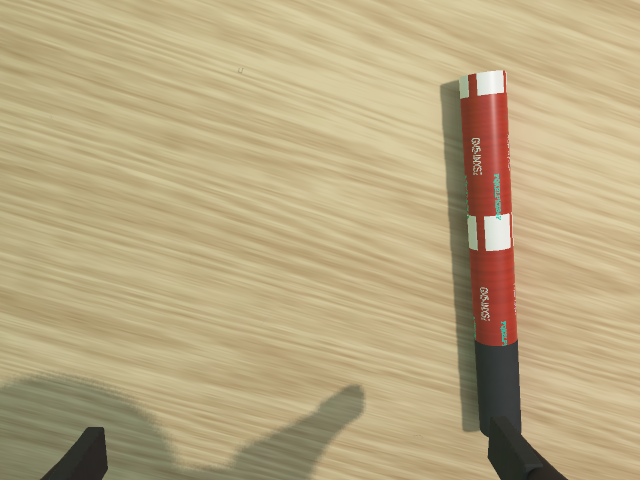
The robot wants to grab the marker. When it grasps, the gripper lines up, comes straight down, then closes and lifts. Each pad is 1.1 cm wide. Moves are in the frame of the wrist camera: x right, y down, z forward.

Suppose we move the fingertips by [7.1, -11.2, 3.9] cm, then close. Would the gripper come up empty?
No.
